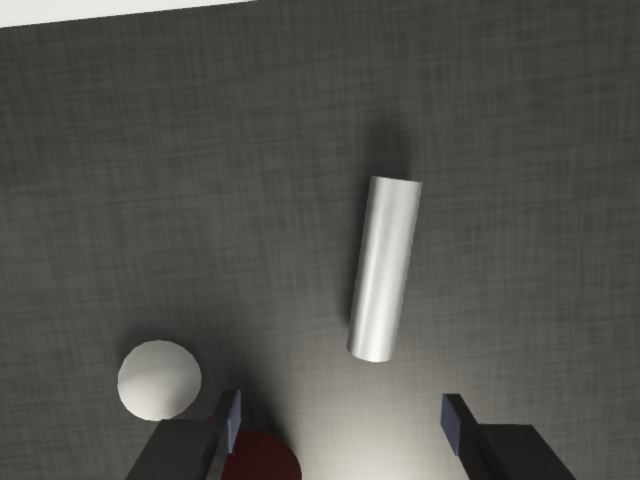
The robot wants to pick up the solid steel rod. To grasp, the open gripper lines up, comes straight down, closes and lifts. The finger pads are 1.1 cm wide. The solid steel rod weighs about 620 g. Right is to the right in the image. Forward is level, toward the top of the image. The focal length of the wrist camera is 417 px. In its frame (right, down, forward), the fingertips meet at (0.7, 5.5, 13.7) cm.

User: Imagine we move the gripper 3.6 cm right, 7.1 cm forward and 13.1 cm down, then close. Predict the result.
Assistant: It swings in the fingers, since they grip too far from its center of mass.

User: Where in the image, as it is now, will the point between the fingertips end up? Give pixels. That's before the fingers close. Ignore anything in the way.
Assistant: (389, 175)
